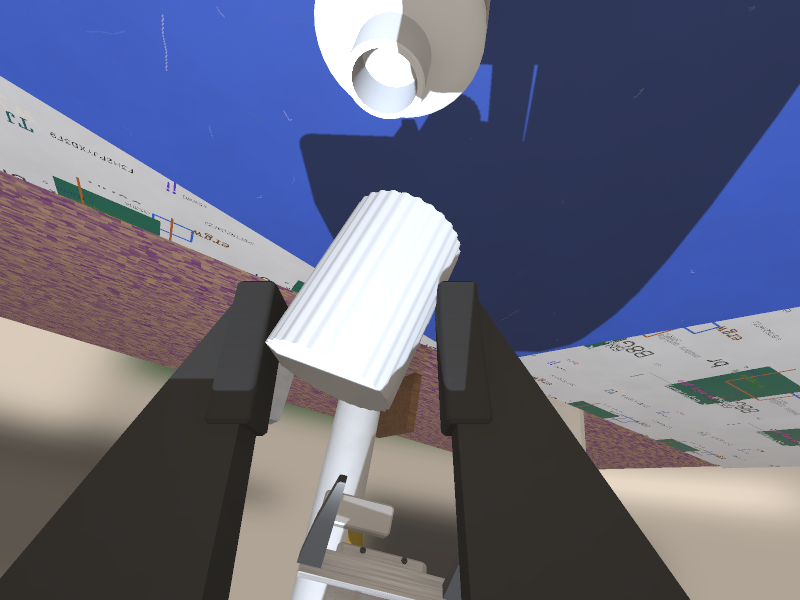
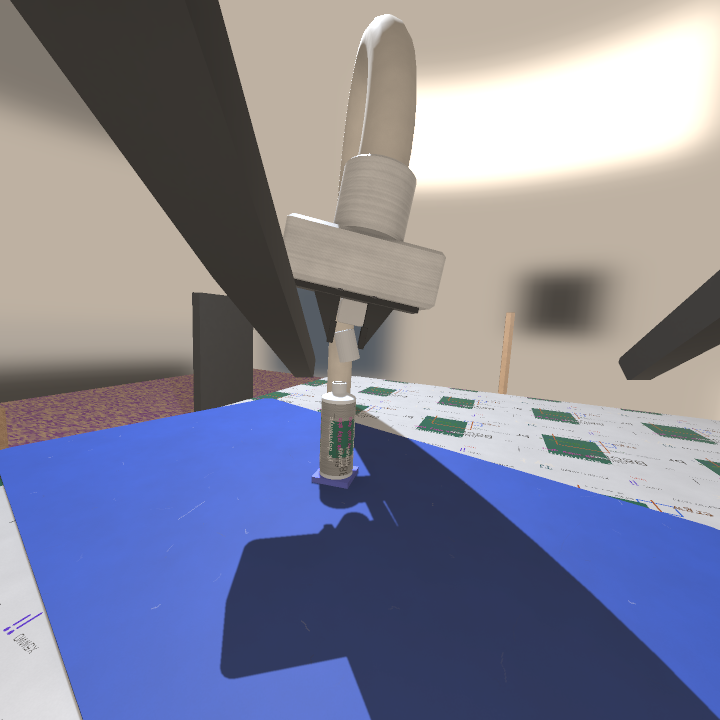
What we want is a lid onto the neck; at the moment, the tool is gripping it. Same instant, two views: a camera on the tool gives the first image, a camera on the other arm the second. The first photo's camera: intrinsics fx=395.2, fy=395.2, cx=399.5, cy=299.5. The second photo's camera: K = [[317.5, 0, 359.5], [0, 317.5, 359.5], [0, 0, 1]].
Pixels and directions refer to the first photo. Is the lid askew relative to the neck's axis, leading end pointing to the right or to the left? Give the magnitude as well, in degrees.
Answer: Right, 14 degrees

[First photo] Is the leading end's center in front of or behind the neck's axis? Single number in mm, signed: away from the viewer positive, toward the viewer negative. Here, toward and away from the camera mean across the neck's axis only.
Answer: 10.7

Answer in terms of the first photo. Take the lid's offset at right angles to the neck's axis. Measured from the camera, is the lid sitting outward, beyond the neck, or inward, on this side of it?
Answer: Outward

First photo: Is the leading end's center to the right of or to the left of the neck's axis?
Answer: Right

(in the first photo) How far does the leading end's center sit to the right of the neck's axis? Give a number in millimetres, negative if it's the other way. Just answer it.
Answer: 11.4
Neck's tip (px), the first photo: (384, 83)
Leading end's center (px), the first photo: (406, 234)
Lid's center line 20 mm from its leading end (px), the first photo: (359, 320)
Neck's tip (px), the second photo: (339, 382)
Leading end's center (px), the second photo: (349, 360)
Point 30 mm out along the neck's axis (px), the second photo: (340, 354)
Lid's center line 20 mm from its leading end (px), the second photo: (345, 341)
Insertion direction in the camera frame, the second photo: [-0.05, 0.99, 0.12]
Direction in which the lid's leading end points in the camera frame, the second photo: [0.20, 0.97, 0.14]
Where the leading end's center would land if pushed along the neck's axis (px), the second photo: (348, 385)
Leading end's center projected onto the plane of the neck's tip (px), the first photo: (425, 143)

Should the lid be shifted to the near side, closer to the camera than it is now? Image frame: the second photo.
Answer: No
